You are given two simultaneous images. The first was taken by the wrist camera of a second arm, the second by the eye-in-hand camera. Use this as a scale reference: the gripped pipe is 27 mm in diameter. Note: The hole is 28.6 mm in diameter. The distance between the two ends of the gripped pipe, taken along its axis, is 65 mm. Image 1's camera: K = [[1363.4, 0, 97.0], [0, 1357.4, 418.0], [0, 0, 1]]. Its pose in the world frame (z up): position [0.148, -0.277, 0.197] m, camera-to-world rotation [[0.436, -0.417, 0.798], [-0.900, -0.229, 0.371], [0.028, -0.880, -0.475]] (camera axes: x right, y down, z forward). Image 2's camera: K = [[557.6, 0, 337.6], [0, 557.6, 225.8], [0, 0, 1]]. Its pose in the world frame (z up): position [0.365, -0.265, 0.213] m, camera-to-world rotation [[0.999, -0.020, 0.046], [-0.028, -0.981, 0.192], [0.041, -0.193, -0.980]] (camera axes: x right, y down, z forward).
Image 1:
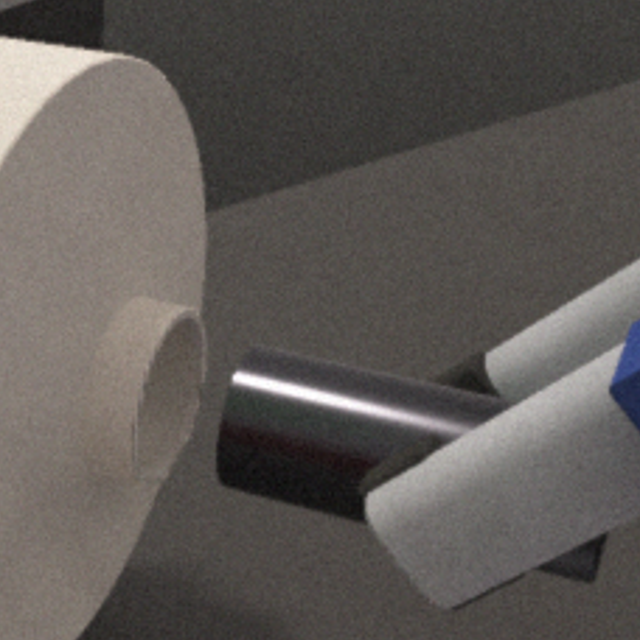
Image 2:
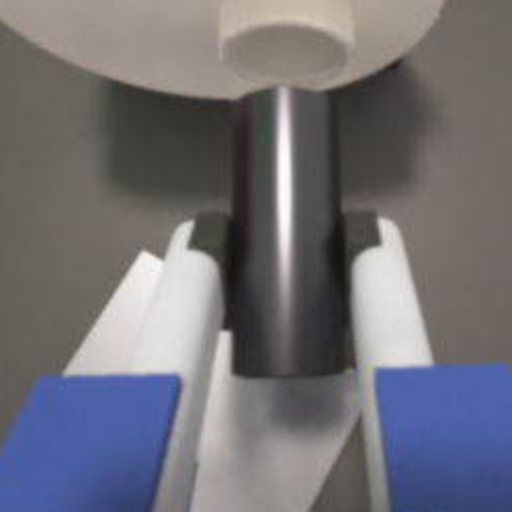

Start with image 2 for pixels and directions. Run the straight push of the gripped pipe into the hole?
Yes. It's lined up and straight, so slide it straight in.
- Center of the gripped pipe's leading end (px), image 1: (243, 416)
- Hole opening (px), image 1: (172, 398)
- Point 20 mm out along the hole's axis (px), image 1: (273, 423)
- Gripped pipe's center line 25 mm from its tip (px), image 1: (376, 448)
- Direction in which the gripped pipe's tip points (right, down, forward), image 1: [-0.90, -0.23, 0.37]
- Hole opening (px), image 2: (287, 58)
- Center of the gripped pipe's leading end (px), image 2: (286, 109)
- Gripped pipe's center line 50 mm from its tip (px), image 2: (288, 307)
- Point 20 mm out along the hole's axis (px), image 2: (287, 130)
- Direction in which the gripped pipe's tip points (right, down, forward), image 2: [-0.02, -0.98, 0.19]
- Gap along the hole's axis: 14.3 mm
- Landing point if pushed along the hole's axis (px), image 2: (286, 58)
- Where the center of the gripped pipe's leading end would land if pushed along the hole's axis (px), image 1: (171, 398)
